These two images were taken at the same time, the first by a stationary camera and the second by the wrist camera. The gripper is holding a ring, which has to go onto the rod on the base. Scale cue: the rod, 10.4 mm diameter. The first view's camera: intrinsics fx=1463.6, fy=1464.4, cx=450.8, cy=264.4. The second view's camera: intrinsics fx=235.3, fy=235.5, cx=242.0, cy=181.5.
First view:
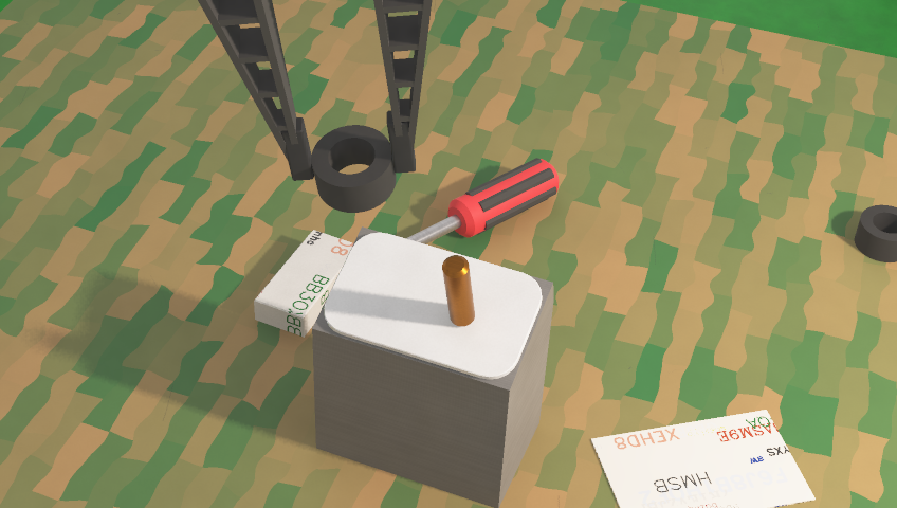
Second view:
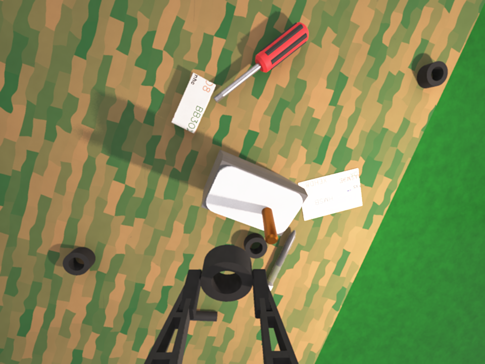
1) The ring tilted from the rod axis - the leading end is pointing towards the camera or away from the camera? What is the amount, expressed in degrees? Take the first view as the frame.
4° towards

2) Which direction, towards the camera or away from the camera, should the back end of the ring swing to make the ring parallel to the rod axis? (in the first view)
Towards

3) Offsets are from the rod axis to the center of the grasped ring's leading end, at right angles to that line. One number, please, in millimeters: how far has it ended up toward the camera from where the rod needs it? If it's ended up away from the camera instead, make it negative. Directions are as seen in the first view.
-19 mm
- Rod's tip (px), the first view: (455, 264)
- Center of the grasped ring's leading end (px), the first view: (356, 181)
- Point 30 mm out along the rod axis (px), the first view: (449, 221)
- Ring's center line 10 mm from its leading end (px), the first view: (353, 164)
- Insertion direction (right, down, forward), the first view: [0.08, 0.52, 0.85]
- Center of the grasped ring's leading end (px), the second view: (227, 263)
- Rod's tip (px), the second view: (271, 240)
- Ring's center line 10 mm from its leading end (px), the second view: (227, 276)
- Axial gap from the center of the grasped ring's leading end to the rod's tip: 38 mm
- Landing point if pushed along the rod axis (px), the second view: (230, 225)
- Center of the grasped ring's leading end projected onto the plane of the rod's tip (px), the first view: (369, 237)

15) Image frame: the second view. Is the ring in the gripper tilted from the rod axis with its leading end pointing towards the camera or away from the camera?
Away

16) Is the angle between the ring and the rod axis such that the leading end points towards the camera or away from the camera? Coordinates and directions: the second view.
Away
